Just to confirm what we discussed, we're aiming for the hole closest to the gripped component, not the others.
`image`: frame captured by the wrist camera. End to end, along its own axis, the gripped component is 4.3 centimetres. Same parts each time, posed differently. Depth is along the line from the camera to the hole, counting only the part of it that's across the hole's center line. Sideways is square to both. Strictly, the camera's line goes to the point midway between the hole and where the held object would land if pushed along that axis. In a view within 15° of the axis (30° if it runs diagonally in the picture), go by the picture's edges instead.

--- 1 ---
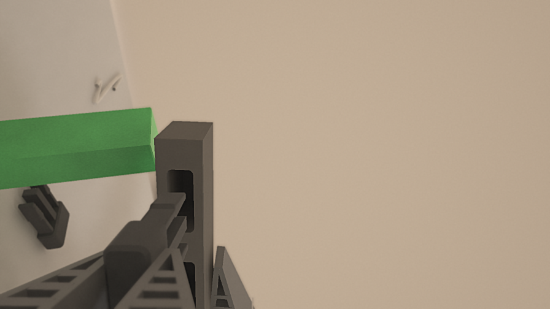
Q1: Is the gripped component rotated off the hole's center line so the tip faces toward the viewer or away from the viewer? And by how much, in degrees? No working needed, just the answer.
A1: Away, 1 deg
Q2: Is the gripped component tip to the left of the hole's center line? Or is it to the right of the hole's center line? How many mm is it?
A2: Right, 1 mm
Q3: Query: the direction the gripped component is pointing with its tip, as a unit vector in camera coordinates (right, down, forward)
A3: [-0.01, -0.26, 0.97]

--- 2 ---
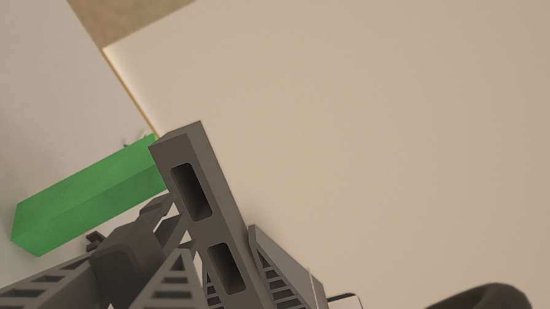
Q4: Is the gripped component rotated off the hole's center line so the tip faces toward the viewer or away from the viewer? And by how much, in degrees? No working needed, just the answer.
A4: 0 deg
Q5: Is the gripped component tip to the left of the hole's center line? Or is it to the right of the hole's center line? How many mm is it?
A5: 0 mm
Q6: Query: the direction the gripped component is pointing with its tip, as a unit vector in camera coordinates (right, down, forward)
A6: [0.00, -0.26, 0.97]

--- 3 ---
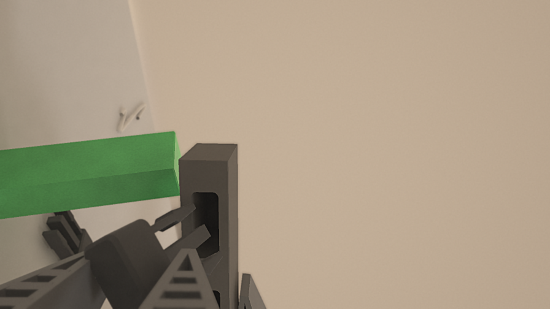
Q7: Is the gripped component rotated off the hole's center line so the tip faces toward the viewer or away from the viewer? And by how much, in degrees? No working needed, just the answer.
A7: 0 deg
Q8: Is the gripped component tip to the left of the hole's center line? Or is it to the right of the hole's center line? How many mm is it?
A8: Left, 1 mm
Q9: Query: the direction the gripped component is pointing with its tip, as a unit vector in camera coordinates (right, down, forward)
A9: [0.22, -0.11, 0.97]
